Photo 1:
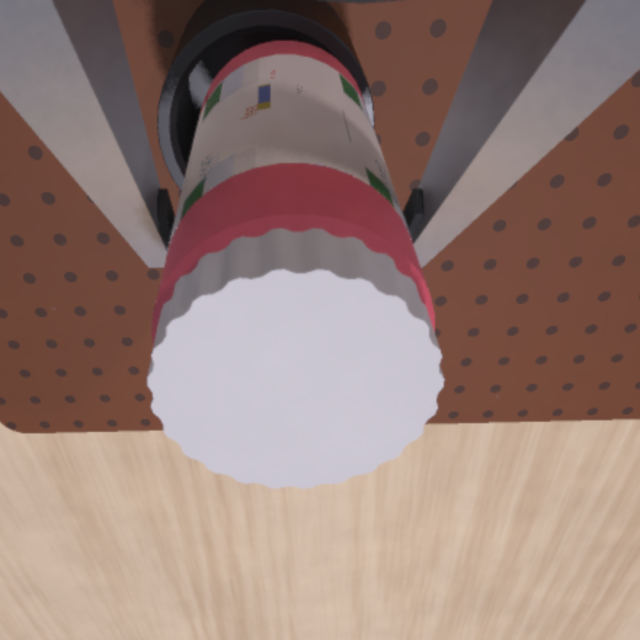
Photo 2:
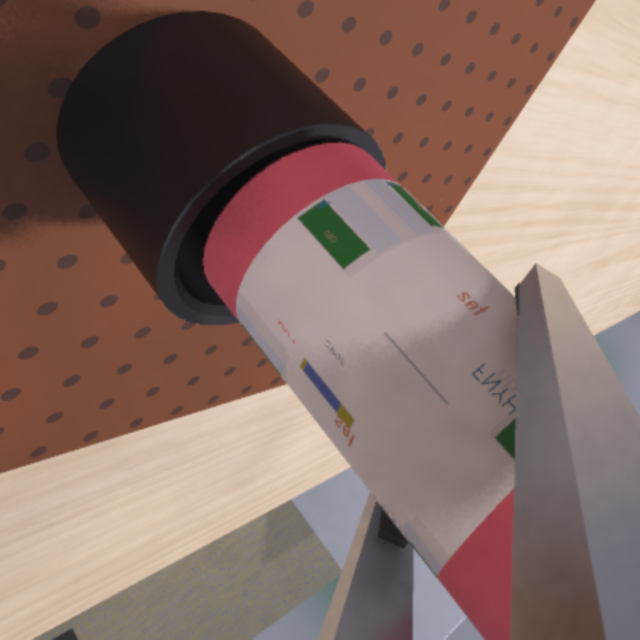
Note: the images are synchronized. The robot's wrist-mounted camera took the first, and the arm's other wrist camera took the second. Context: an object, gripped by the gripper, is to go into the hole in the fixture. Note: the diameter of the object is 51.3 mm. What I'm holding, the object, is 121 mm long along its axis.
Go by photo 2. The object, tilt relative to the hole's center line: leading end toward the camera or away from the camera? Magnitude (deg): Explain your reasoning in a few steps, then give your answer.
Leading end at [293, 219]
50 mm back along its center line: [417, 357]
If it were straight, that would be at [418, 356]
The difference has a component of 0.1 px away from the camera
At about 1.32 px/mm, that's 0.1 / 1.32 = 0.1 mm
Its back end leans asin(0.1 / 50) = 0° that way
Answer: 0°

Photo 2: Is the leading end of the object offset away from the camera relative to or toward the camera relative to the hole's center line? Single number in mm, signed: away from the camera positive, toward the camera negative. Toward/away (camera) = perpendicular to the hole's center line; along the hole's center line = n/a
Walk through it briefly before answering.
Photo 2: leading end at [293, 219], hole at [285, 231]
Photo 1: leading end at [282, 131], hole at [265, 134]
Let g be the gap along the axis, d the offset away from photo 2's camera, and s the offset to the right in photo 2
s ≈ 3.7 mm
In photo 2 it looks -1.1 mm out along the axis: 0.84 g + 0.55 d - 0.01 s = -1.1
In photo 1 it looks -0.8 mm out along the axis: 0.34 g + 0.79 d + 0.51 s = -0.8
Solving: g = 1.3 mm, d = -4.0 mm
Answer: -4.0

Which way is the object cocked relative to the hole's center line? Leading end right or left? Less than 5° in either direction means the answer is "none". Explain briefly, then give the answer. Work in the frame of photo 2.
Leading end at [293, 219]
50 mm back along its center line: [417, 357]
If it were straight, that would be at [418, 356]
The difference has a component of 1.6 px left
At about 4.44 px/mm, that's 1.6 / 4.44 = 0.4 mm
Its back end leans asin(0.4 / 50) = 0° that way
Answer: none
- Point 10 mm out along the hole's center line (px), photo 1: [265, 146]
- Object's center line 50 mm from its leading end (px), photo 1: [286, 204]
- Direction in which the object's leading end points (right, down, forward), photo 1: [0.01, -0.68, 0.74]
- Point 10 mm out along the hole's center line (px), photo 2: [307, 256]
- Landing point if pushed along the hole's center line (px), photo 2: [291, 216]
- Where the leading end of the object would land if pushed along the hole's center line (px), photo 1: [282, 130]

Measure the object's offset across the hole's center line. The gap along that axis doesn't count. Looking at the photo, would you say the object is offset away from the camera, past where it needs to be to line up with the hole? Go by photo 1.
No

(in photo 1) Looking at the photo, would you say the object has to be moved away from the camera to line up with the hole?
Yes
